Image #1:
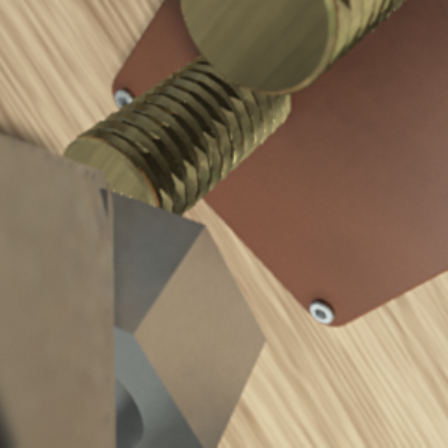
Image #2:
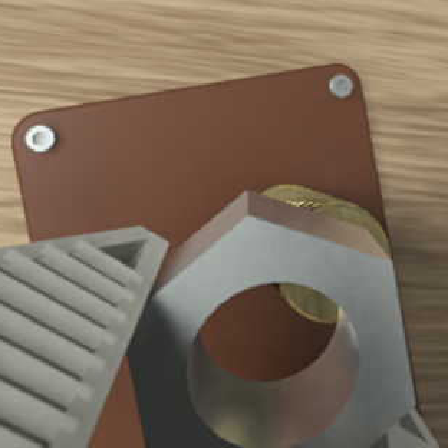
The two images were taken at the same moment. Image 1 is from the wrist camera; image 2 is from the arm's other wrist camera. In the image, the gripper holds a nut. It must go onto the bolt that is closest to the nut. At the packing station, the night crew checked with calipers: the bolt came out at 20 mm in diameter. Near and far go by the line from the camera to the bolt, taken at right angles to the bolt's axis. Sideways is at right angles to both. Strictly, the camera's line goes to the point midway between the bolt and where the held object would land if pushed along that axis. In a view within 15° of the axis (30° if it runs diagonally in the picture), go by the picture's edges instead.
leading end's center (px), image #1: [141, 285]
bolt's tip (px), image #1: [105, 197]
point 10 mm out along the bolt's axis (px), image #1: [56, 236]
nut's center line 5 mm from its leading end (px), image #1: [121, 313]
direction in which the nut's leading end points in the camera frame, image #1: [0.40, -0.49, 0.78]
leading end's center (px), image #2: [269, 313]
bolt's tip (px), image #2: [336, 263]
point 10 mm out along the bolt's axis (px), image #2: [356, 277]
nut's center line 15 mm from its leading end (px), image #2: [274, 358]
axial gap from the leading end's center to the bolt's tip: 7 mm
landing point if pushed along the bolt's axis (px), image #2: [261, 301]
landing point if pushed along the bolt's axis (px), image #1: [171, 255]

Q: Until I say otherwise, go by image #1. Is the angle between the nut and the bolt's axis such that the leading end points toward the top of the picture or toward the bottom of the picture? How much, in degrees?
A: up, 9°

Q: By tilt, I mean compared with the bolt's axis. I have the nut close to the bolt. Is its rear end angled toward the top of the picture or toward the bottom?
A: Bottom

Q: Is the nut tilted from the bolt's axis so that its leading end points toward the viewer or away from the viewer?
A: away

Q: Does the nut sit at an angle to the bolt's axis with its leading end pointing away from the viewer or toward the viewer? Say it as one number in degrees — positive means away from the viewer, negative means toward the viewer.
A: 4

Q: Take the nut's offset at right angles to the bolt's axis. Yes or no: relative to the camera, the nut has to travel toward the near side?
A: No

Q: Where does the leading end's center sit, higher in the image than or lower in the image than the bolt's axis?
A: lower

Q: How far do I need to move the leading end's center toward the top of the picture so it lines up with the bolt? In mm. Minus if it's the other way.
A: 13
